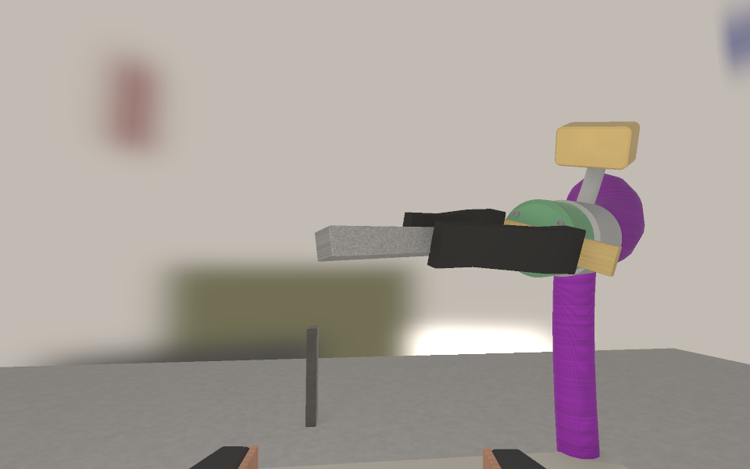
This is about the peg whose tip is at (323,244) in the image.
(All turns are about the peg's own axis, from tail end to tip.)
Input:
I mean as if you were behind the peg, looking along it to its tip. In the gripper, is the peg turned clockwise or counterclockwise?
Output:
Clockwise
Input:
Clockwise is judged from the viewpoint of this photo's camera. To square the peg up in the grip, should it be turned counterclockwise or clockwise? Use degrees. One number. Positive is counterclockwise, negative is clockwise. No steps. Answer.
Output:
-26
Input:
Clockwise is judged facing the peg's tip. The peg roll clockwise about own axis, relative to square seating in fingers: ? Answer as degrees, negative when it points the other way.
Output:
-26
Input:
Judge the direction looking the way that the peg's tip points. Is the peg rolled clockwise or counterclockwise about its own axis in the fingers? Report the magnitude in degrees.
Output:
Clockwise, 26°
